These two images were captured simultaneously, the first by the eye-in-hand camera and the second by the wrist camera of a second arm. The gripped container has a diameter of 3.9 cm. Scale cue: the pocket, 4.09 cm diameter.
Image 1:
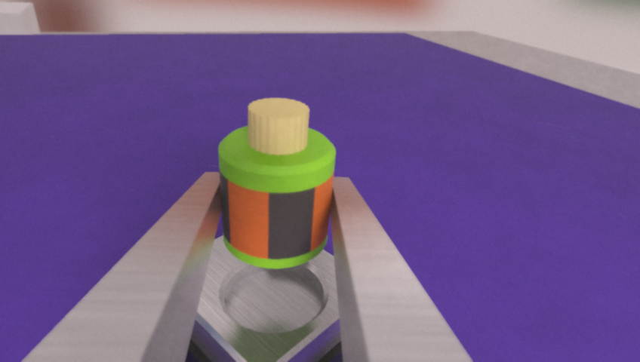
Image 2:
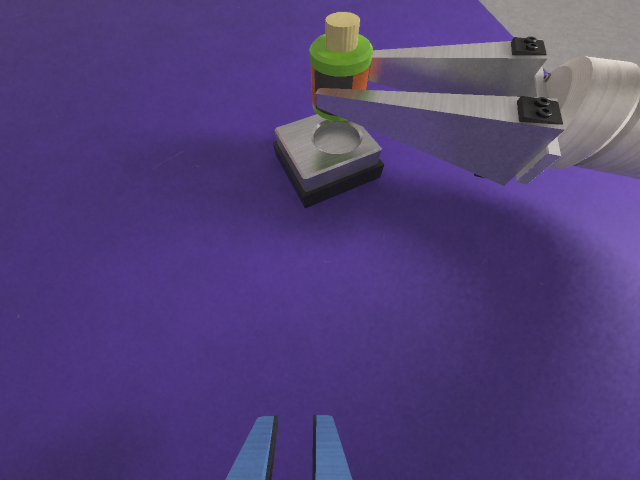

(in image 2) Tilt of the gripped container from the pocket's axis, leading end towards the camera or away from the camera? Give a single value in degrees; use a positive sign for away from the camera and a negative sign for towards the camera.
0
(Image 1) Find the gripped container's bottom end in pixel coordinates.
(276, 237)
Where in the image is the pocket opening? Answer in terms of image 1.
(274, 288)
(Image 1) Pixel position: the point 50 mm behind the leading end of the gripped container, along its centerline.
(278, 112)
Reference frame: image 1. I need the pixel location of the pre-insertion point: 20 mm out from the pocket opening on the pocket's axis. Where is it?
(275, 250)
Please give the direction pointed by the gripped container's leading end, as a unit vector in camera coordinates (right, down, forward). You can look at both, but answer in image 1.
[-0.07, 0.87, 0.49]
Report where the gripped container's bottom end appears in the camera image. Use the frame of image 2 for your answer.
(338, 106)
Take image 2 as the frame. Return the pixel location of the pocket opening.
(336, 135)
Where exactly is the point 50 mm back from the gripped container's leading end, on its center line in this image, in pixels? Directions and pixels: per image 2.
(342, 23)
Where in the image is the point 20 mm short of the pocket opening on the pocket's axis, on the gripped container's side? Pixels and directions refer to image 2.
(337, 114)
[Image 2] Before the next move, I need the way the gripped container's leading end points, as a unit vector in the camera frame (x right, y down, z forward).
[0.02, 0.47, 0.88]
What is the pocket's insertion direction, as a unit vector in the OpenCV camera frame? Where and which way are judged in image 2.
[0.02, 0.47, 0.88]
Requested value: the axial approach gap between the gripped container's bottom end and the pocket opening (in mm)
26.2 mm
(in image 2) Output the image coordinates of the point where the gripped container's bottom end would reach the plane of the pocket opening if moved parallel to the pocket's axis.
(336, 135)
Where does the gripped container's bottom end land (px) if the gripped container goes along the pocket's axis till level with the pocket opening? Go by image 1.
(274, 288)
